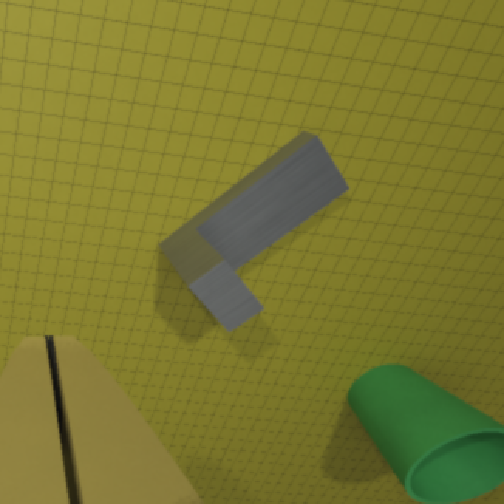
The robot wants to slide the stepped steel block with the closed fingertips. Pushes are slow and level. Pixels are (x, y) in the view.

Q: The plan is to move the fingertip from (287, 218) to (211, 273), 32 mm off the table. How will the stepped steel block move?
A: It slides along with almost no turn.
